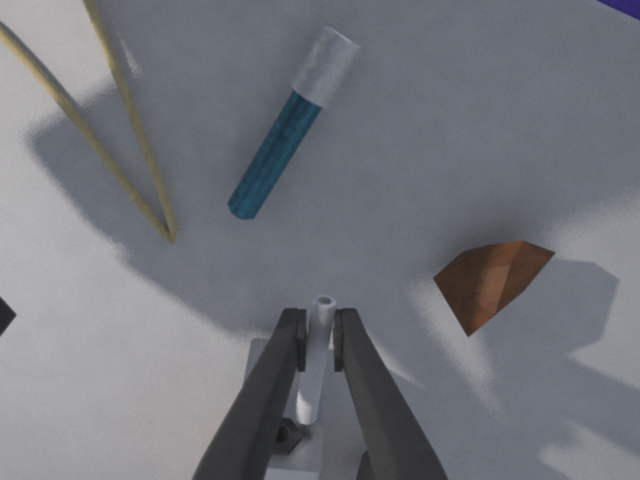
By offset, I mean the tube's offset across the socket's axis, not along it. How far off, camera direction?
7.5 mm too far from the camera.
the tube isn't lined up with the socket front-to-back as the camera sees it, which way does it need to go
forward, toward the camera
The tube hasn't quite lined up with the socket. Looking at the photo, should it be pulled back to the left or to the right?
It should be pulled back to the left.
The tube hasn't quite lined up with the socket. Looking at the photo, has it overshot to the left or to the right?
It has overshot to the right.
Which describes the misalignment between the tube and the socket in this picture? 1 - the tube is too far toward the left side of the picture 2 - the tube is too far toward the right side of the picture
2
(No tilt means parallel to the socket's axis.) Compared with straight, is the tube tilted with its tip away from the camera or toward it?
It's tilted with its tip toward the camera.
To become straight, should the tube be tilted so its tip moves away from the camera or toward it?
It should be tilted so its tip moves away from the camera.
